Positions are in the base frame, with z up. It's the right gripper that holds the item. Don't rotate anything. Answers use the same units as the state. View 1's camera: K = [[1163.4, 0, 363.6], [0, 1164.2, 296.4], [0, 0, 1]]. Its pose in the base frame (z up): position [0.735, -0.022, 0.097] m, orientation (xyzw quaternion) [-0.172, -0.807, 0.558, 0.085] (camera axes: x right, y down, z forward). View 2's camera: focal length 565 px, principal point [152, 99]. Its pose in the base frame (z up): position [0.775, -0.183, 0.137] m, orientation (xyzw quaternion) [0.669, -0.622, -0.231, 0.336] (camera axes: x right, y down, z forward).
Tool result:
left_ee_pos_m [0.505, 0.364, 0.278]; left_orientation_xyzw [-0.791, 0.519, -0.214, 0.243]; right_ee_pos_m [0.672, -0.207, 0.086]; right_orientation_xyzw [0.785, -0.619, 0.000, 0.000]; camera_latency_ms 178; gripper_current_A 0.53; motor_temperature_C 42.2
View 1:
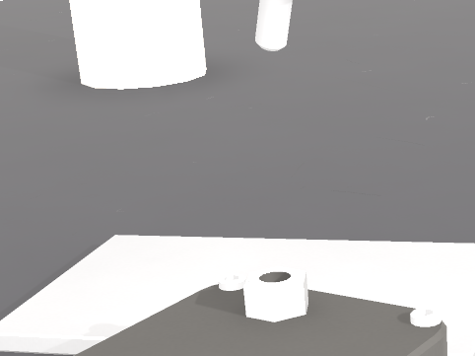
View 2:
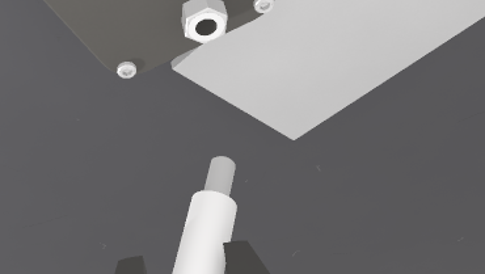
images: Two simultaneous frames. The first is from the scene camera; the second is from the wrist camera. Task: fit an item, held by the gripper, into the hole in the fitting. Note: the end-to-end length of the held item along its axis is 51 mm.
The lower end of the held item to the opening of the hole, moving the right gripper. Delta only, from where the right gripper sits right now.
[0.002, -0.003, -0.044]

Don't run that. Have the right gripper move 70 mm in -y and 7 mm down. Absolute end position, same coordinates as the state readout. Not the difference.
[0.672, -0.277, 0.079]
